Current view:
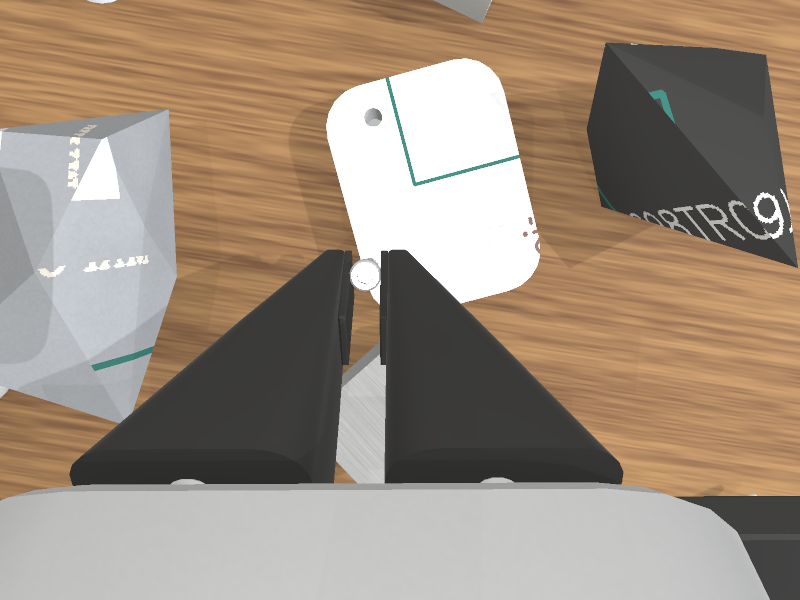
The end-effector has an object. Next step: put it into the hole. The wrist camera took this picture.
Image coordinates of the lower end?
[370, 266]
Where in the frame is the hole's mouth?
[373, 117]
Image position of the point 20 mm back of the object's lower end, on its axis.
[366, 273]
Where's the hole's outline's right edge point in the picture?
[382, 117]
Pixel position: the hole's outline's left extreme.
[364, 117]
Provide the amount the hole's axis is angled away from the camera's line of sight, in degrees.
10 degrees
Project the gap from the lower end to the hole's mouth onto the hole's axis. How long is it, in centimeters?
Can't tell exactly from nearly end-on: probably 0.00 to 1.40 cm. A look from the side would settle it.
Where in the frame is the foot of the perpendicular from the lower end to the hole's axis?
[372, 112]
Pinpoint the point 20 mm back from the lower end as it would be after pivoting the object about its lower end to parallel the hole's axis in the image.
[365, 272]
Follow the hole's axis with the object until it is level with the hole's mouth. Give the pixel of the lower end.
[371, 264]
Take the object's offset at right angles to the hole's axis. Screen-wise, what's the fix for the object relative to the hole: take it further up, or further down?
Take it further up on the screen.
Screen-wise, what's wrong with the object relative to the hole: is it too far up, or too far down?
It's too far down on the screen.
